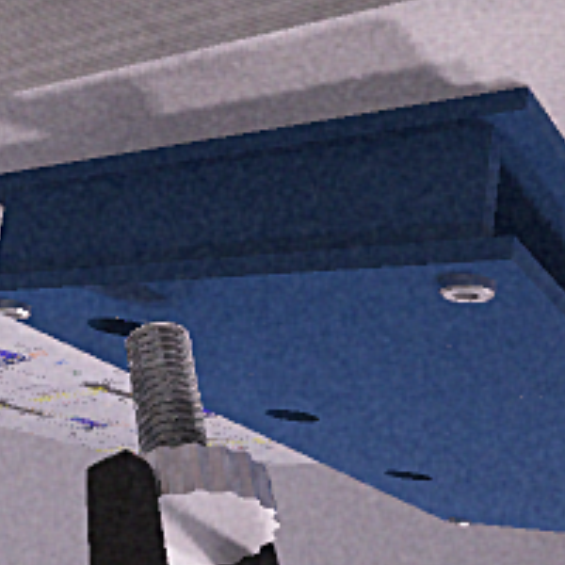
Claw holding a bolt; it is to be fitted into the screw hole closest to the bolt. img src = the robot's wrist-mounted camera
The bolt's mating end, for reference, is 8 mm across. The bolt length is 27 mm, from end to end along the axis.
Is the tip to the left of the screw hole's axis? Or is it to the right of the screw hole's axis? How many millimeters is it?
Right, 5.0 mm

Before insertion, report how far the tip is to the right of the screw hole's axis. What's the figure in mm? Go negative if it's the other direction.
+5.0

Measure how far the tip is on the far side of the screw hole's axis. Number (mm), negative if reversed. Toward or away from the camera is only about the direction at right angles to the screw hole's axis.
-14.4

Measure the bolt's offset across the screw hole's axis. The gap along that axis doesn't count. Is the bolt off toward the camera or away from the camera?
toward the camera

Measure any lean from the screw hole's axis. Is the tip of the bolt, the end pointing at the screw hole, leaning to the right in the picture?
No

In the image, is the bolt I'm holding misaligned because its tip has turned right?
No

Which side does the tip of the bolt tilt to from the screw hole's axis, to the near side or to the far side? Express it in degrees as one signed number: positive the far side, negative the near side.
+25

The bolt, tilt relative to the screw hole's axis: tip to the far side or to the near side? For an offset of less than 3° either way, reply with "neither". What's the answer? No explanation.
Far side

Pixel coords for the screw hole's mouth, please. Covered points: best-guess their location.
(119,327)

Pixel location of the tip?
(156,339)

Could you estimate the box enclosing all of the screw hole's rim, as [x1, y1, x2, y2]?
[86, 317, 152, 336]

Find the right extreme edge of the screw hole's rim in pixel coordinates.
(152,332)

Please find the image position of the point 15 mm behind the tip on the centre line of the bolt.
(173,441)

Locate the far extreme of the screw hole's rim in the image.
(118,335)

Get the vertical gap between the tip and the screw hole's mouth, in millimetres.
4.5 mm

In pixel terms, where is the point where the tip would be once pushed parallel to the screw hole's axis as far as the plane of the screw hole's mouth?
(162,304)

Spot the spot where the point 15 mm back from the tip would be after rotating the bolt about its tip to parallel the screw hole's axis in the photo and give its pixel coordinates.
(138,458)
